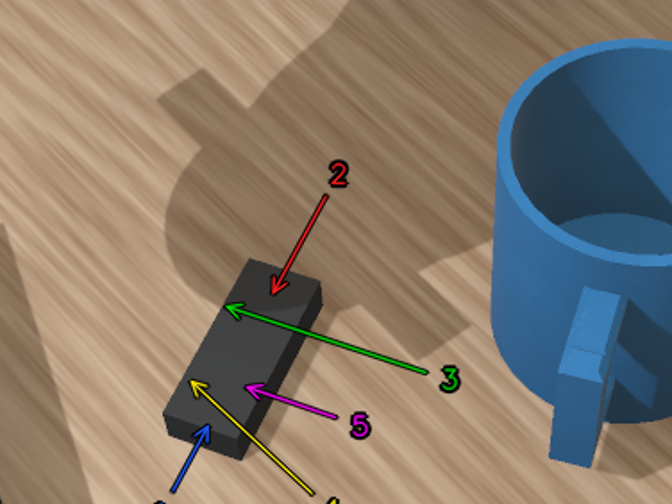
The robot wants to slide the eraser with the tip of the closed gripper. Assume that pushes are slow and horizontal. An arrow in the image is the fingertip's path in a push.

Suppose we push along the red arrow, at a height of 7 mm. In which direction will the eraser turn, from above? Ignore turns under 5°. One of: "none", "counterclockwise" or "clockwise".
none
